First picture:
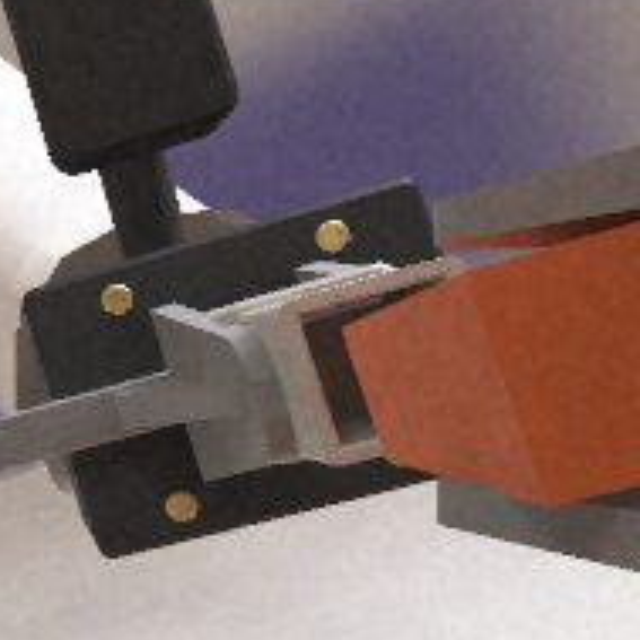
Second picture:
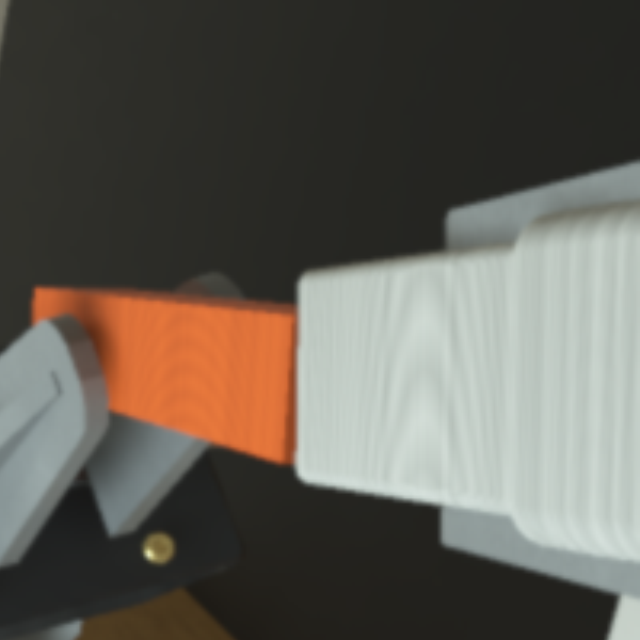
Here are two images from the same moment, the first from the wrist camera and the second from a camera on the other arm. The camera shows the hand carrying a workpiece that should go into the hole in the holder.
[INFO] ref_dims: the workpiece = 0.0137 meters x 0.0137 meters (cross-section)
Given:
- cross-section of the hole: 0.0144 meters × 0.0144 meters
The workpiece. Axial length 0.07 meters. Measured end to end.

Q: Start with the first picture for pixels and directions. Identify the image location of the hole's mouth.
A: [393, 362]

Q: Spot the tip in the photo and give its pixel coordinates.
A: [439, 373]

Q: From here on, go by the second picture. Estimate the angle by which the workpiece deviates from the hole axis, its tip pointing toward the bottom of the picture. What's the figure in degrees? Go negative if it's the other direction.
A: 5

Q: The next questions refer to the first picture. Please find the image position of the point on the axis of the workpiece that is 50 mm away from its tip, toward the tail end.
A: [560, 360]

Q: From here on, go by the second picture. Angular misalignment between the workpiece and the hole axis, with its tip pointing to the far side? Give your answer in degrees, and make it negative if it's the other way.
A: 3

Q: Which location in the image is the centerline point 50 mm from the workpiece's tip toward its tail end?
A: [138, 348]

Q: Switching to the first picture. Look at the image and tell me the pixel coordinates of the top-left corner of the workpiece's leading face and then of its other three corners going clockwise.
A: [340, 327], [494, 284], [543, 421], [386, 460]

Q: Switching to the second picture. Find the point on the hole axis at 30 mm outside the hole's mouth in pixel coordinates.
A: [247, 375]

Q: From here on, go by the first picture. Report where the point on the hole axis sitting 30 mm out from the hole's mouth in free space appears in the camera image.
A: [480, 358]

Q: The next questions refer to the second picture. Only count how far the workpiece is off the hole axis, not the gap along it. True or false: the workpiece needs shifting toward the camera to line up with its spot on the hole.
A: True

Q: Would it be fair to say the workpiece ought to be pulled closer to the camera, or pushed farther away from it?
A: pulled

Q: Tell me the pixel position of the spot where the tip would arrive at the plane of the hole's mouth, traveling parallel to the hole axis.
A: [423, 392]

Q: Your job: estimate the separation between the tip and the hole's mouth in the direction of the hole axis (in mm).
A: 10 mm

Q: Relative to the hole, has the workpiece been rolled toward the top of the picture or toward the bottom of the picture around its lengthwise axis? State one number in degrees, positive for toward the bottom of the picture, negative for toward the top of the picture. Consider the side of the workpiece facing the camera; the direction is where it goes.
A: 0

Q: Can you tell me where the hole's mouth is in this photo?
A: [404, 377]

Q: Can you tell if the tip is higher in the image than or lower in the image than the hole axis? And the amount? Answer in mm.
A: lower, 1 mm

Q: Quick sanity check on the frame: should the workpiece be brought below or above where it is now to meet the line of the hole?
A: Above

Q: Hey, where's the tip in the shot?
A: [359, 391]

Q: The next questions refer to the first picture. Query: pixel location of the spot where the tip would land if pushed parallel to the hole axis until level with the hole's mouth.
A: [412, 373]

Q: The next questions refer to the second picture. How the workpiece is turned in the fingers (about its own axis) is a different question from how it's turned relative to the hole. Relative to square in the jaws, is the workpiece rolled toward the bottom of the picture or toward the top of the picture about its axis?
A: up

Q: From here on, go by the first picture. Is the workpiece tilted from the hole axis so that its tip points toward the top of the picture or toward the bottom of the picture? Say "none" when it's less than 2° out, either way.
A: none
